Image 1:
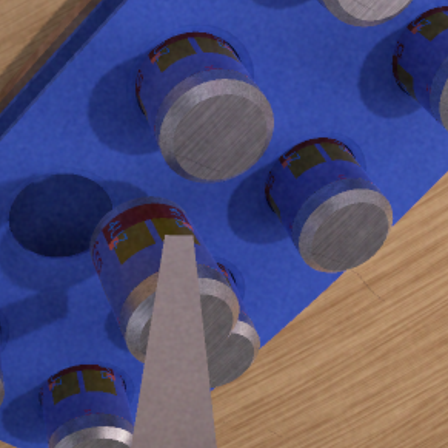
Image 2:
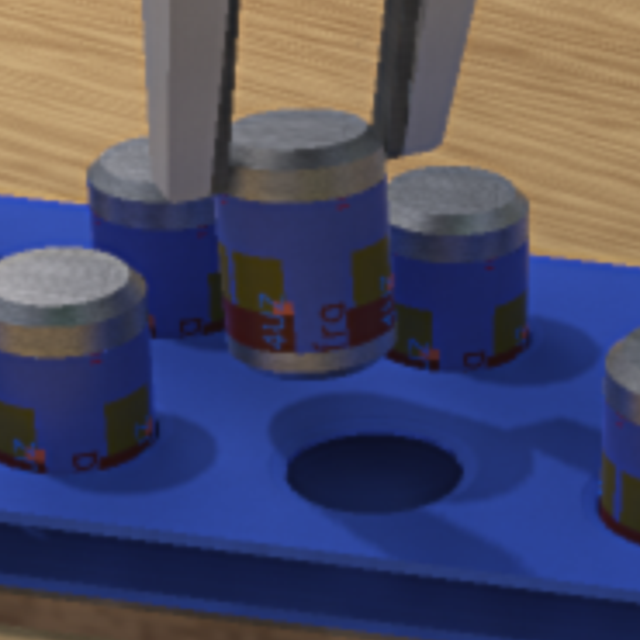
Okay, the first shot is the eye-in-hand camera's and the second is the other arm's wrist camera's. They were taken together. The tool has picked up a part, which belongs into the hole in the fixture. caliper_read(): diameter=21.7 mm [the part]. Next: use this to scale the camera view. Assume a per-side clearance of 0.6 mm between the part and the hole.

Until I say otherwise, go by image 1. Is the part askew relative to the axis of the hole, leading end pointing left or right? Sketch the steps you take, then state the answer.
Leading end at (138, 235)
10 mm back along its center line: (152, 264)
If it were straight, that would be at (148, 265)
The difference has a component of 4.7 px right
At about 5.06 px/mm, that's 4.7 / 5.06 = 0.9 mm
Its rear end leans asin(0.9 / 10) = 5° that way, so its leading end points left
Answer: Left
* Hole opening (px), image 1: (61, 220)
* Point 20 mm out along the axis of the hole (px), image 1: (73, 279)
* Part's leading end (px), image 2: (313, 355)
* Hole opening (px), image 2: (374, 464)
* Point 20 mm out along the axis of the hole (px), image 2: (371, 322)
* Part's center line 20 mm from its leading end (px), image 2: (302, 208)
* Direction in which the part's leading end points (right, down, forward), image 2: [0.00, 0.90, 0.44]
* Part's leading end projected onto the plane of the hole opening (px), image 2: (315, 417)
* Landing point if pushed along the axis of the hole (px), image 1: (130, 210)
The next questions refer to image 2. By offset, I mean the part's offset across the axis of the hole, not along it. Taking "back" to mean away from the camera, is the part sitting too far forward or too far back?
too far back
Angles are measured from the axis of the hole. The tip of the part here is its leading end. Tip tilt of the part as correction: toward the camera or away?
As correction, the tip should be tilted 5° away from the camera.
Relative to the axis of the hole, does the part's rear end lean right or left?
Left
